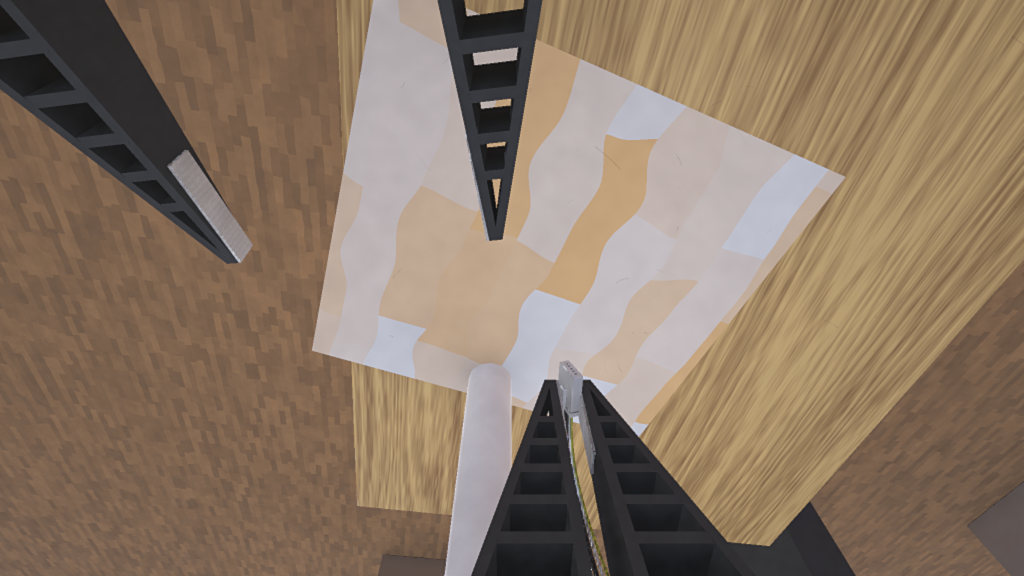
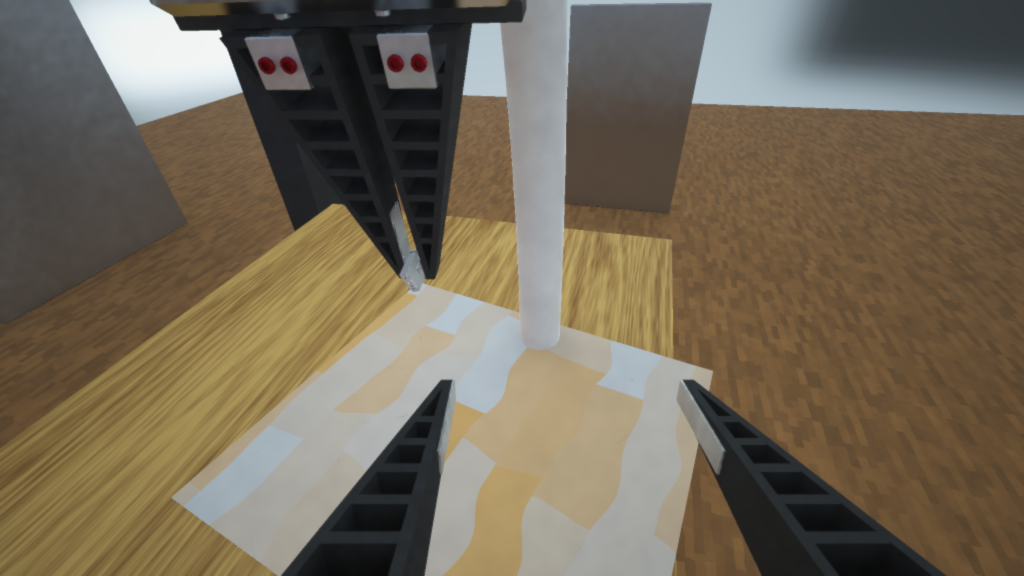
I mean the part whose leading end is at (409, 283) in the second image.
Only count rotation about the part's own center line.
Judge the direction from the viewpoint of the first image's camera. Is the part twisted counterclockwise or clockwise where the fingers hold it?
counterclockwise
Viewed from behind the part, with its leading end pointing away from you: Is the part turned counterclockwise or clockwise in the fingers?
clockwise
